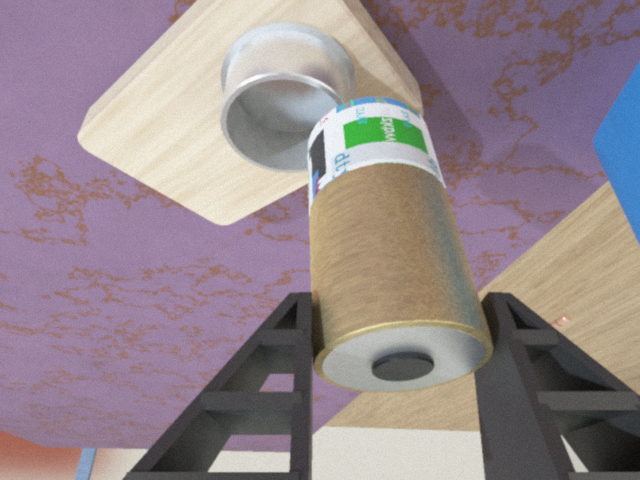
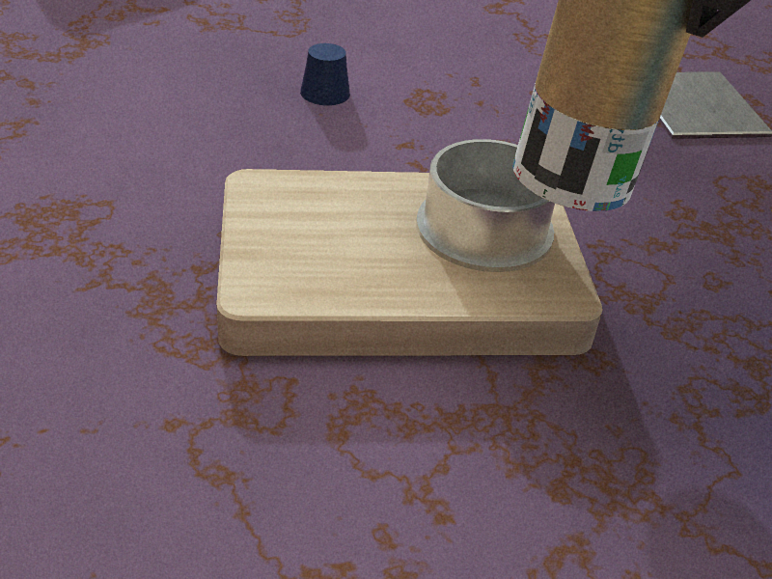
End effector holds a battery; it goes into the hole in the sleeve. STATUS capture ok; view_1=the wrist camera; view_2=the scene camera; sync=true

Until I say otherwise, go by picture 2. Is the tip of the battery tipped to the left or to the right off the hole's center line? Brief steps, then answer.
Tip at [571, 179]
30 mm back along its center line: [604, 77]
If it were straight, that would be at [595, 80]
The difference has a component of 8.1 px to the right
At about 3.99 px/mm, that's 8.1 / 3.99 = 2.0 mm
Its tail end leans asin(2.0 / 30) = 4° that way, so its tip points to the left
So: left
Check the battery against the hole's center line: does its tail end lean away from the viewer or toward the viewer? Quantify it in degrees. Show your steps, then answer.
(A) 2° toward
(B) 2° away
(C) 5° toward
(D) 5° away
Tip at [571, 179]
30 mm back along its center line: [604, 77]
If it were straight, that would be at [595, 80]
The difference has a component of 4.3 px away from the viewer
At about 1.78 px/mm, that's 4.3 / 1.78 = 2.4 mm
Its tail end leans asin(2.4 / 30) = 5° that way, so its tip points toward the viewer
So: D
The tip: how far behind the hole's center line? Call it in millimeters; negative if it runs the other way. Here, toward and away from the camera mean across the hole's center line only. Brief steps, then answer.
Picture 2: tip at [571, 179], hole at [494, 172]
Picture 1: tip at [367, 149], hole at [286, 130]
Let g be the gap along the axis, d the offset away from picture 2's camera, and s the offset to the right in picture 2
s ≈ 21.2 mm
In picture 2 it looks 1.8 mm out along the axis: 0.85 g + 0.53 d - 0.02 s = 1.8
In picture 1 it looks 3.2 mm out along the axis: 0.69 g - 0.65 d - 0.33 s = 3.2
Solving: g = 7.5 mm, d = -7.8 mm
So: -7.8
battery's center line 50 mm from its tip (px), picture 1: [393, 311]
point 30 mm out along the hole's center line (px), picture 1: [281, 216]
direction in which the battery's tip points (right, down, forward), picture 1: [-0.04, -0.78, 0.62]
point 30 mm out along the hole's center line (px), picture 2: [512, 78]
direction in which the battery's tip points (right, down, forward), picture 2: [-0.16, 0.79, 0.59]
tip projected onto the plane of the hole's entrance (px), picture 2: [565, 201]
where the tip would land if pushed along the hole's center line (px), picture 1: [366, 129]
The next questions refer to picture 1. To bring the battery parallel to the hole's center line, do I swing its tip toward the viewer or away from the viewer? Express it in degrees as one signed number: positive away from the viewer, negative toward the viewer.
-6
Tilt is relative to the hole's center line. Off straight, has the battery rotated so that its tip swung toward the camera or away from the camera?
Away from the camera
